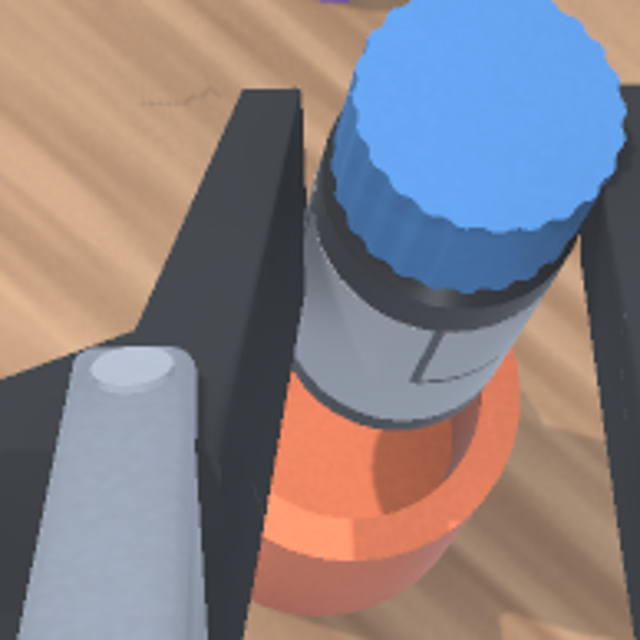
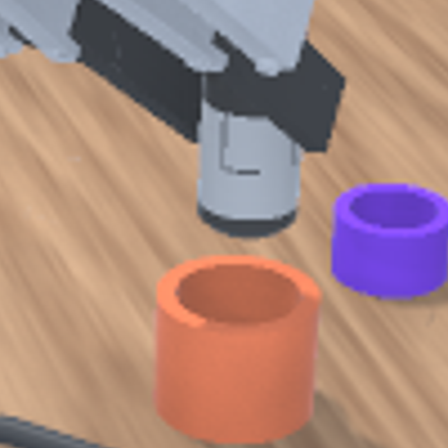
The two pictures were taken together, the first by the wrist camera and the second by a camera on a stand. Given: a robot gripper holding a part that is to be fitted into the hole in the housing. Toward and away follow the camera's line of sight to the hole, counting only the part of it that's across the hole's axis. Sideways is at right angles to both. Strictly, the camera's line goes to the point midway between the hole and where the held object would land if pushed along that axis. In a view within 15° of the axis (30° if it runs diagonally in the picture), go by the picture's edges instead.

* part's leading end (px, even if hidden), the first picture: (389, 326)
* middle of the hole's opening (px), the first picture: (351, 385)
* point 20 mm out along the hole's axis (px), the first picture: (379, 320)
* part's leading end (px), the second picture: (246, 220)
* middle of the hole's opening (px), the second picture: (238, 293)
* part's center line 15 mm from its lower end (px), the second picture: (250, 157)
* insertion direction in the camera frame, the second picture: [0.02, 0.87, 0.49]
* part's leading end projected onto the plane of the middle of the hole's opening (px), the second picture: (243, 295)
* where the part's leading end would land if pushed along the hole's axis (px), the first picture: (363, 385)
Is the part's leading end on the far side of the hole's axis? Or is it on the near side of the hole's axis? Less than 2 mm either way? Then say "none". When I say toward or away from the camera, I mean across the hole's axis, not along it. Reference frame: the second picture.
none
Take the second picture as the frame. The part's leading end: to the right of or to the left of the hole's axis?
right
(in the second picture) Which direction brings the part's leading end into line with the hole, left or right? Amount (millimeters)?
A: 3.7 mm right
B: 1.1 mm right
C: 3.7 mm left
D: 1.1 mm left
D
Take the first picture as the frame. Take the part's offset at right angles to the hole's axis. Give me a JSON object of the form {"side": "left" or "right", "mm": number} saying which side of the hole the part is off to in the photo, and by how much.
{"side": "right", "mm": 1.1}
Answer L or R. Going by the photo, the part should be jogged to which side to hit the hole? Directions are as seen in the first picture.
L
